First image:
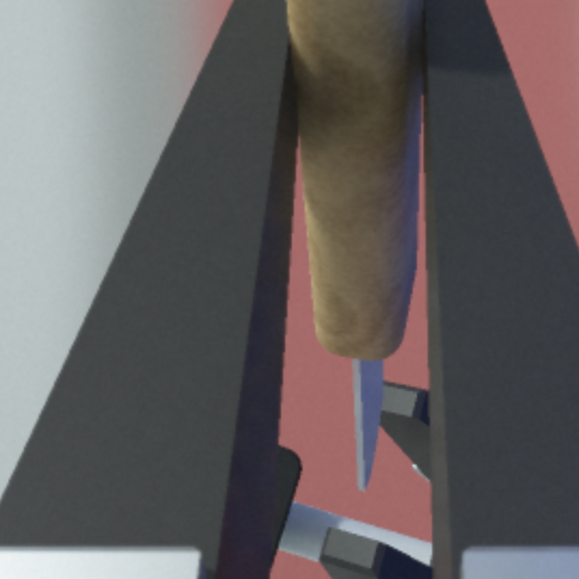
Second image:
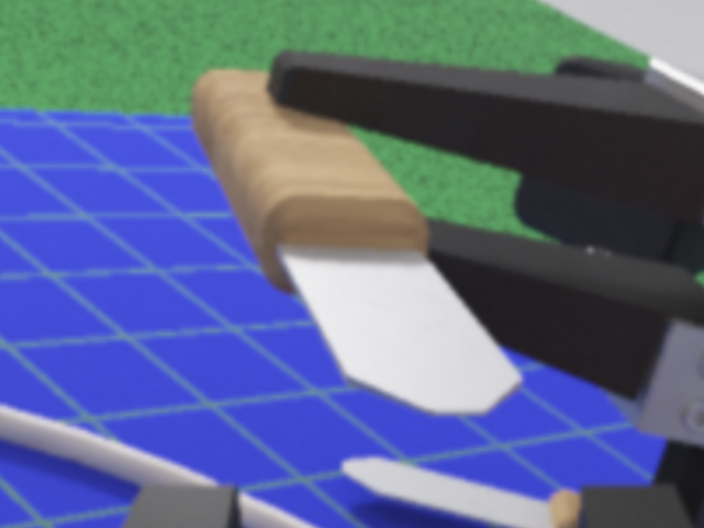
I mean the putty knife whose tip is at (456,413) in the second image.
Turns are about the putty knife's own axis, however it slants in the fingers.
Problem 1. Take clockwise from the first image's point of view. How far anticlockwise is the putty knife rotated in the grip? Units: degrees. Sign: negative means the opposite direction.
-10
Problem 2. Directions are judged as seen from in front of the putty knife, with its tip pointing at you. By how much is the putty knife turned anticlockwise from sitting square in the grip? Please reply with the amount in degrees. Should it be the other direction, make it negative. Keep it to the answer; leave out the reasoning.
+10
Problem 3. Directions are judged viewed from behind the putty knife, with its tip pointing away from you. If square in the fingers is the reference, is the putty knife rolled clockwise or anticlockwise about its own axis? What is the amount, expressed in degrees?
10° clockwise
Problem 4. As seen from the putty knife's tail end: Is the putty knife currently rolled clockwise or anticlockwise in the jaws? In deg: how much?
10° clockwise
